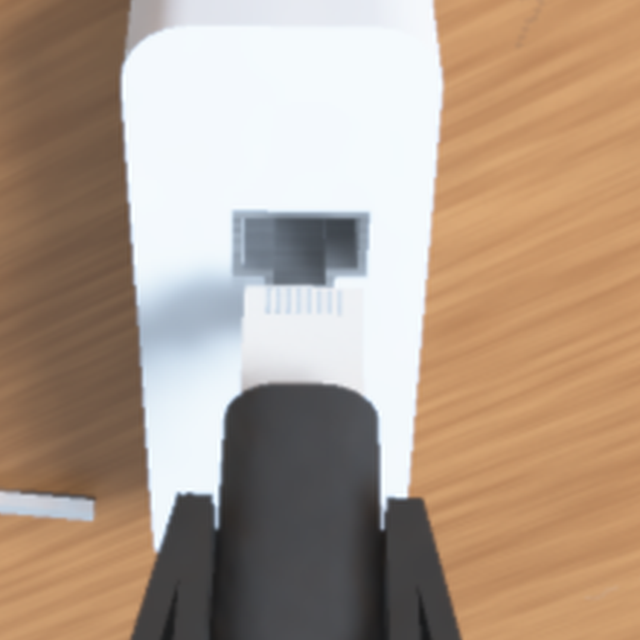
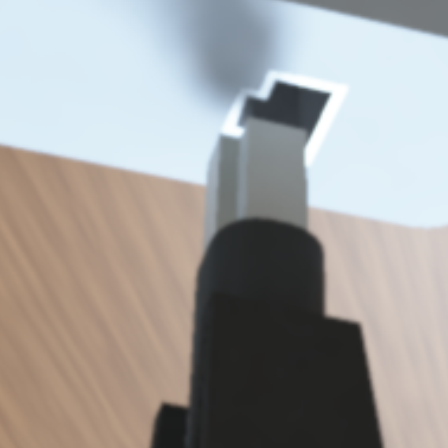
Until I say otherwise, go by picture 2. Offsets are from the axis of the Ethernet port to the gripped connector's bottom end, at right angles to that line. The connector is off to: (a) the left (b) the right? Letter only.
a
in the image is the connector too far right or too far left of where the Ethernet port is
too far left
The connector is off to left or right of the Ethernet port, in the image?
Left
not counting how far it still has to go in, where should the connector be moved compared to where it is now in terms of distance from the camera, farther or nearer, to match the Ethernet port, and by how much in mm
farther, 1 mm
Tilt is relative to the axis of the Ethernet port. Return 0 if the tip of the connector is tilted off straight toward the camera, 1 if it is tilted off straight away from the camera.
1
